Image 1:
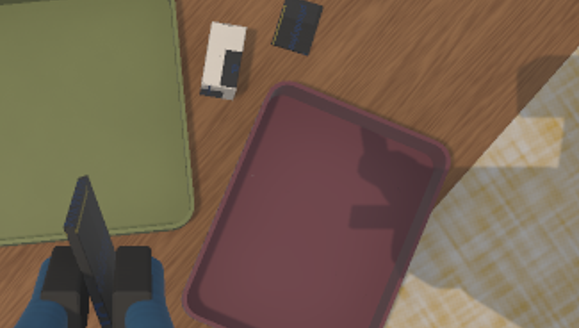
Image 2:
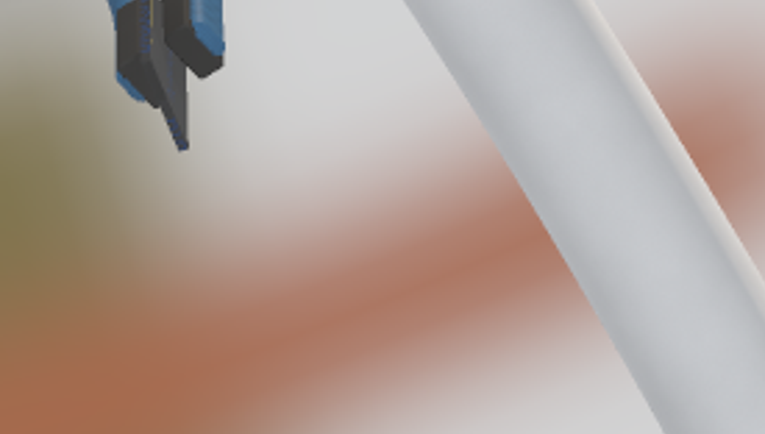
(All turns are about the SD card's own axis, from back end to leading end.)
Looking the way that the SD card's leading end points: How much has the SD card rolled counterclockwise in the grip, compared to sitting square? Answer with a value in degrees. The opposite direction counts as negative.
+18
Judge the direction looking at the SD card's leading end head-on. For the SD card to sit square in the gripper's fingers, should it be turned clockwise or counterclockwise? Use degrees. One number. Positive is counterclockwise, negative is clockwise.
+18
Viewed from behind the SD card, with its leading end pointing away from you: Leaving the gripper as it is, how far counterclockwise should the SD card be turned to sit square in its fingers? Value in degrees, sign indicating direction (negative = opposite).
-18
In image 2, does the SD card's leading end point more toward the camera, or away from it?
Toward
